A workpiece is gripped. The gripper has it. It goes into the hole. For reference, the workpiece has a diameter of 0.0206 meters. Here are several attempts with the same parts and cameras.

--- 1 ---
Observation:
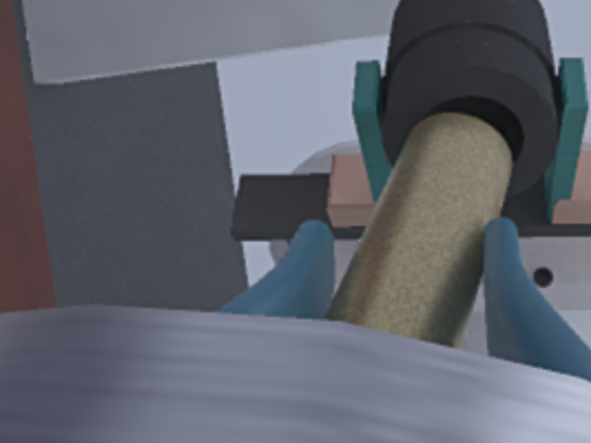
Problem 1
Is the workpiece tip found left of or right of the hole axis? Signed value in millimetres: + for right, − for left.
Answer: -2.0
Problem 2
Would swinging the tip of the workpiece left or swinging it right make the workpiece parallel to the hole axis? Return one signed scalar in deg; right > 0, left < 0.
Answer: -13
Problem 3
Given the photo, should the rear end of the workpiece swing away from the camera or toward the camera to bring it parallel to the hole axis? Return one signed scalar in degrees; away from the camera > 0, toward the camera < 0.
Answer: 0
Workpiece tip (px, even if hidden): [460, 153]
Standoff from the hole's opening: 4.0 mm

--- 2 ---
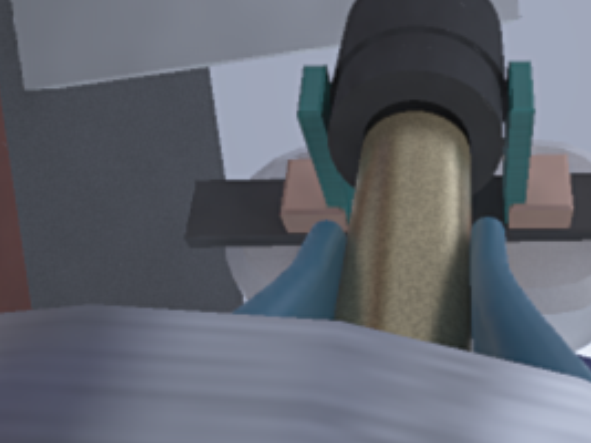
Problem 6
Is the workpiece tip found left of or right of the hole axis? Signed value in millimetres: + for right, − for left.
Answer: 0.1
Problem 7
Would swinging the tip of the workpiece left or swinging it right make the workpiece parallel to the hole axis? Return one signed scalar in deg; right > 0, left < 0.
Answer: 0
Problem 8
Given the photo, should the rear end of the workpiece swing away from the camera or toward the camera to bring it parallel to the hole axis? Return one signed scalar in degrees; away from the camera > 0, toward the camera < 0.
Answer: 0
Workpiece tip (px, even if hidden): [416, 151]
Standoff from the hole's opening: 2.0 mm

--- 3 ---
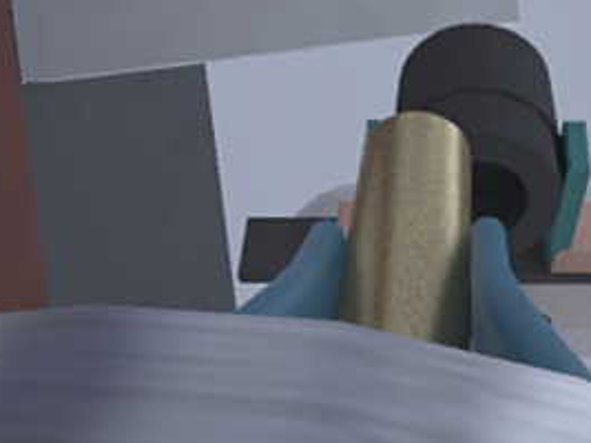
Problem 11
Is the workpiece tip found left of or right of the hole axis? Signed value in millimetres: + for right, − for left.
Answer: -12.2
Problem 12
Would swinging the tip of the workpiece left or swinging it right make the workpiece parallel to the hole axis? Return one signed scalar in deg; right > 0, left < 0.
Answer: 0
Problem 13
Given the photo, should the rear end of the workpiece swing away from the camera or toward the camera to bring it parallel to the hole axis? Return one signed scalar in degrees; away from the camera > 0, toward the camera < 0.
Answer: 0
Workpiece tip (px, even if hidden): [416, 151]
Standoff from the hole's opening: 1.2 mm
